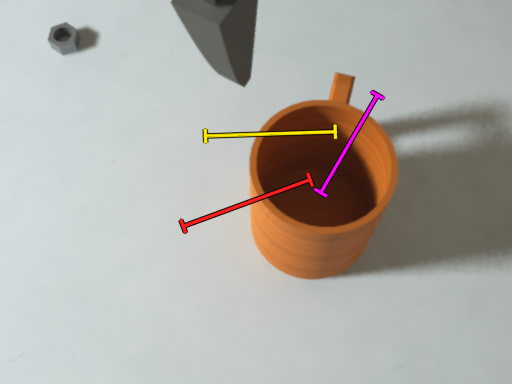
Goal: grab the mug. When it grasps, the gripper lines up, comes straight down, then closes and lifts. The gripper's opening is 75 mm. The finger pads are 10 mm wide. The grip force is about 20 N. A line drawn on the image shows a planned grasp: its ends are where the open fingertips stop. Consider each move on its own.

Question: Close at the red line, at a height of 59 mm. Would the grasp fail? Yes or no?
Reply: No

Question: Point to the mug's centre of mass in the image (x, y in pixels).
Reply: (317, 190)

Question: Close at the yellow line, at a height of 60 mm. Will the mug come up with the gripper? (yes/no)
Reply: no
